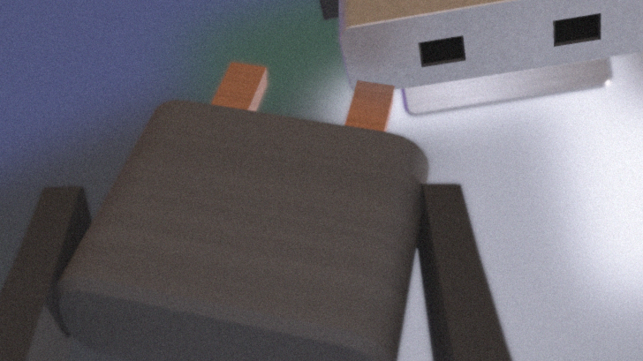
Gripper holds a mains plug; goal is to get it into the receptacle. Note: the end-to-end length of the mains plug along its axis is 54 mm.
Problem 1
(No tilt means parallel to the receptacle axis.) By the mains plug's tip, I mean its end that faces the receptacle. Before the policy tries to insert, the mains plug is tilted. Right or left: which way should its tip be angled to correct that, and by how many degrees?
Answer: Left, 12 degrees

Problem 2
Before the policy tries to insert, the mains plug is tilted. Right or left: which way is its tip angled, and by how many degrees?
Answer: Right, 12 degrees

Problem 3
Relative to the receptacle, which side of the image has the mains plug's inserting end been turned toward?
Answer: Right

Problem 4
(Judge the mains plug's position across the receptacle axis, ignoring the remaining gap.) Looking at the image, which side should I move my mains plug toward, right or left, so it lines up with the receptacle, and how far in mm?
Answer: Right, 33.3 mm

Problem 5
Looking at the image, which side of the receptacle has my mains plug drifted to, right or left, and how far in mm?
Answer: Left, 33.3 mm

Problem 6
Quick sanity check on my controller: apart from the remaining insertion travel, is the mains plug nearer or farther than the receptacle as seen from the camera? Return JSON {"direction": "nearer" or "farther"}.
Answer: {"direction": "farther"}

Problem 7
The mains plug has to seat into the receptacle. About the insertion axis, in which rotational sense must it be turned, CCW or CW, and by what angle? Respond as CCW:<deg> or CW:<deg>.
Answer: CCW:13

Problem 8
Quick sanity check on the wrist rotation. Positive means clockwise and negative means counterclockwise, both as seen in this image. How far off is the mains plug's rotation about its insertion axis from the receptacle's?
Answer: 13°

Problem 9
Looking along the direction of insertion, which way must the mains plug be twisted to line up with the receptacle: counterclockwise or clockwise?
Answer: counterclockwise
